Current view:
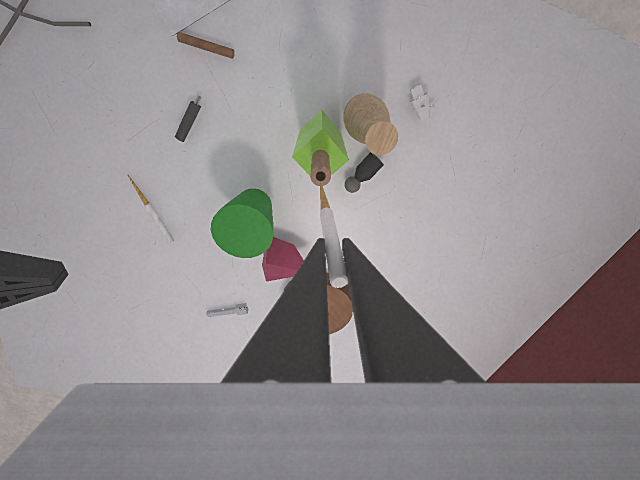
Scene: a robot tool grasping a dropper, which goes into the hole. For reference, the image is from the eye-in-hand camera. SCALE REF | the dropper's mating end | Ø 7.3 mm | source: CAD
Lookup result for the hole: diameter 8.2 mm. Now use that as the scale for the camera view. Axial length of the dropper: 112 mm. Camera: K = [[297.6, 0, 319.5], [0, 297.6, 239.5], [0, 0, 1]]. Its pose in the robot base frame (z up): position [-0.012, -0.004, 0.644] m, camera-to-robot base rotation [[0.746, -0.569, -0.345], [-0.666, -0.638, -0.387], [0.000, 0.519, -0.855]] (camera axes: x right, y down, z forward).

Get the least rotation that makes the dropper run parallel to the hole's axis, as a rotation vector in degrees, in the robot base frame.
[-6, -1, 0]
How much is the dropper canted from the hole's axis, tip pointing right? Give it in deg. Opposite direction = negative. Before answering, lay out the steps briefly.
Tip at (320,183)
50 mm back along its center line: (326,216)
If it were straight, that would be at (320,211)
The difference has a component of 6.0 px right
At about 1.56 px/mm, that's 6.0 / 1.56 = 3.8 mm
Its rear end leans asin(3.8 / 50) = 4° that way, so its tip points left
Answer: -4
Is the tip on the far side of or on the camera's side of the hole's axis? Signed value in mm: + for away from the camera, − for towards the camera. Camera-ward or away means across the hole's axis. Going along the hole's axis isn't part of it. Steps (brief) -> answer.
Tip at (320,183), hole at (320,176)
Gap along the axis ≈ 6.2 mm
Pushed straight in, it lands at (320,181)
Its miss has a component of 4.6 px away from the camera
Scale that way ≈ 1.21 px/mm
Offset = 4.6 / 1.21 = 3.8 mm
Answer: 3.8
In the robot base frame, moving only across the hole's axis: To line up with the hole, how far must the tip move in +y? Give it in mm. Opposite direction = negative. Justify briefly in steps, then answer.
Move right ≈ 0.0 mm, along [0.75, -0.66, 0.00]
Move away from the camera ≈ -3.8 mm, along [-0.66, -0.75, 0.00]
y: 0.0 × -0.66 + -3.8 × -0.75 = 2.8 mm
Answer: 2.8
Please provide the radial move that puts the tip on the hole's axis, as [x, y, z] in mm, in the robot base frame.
[2.5, 2.9, 0.0]
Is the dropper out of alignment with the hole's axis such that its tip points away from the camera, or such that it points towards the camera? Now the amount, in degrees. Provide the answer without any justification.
4° towards
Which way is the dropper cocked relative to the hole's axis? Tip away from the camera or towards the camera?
towards
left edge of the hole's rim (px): (315,176)
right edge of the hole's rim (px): (325,176)
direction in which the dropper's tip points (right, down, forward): [-0.08, -0.57, 0.82]
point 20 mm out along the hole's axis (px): (320,185)
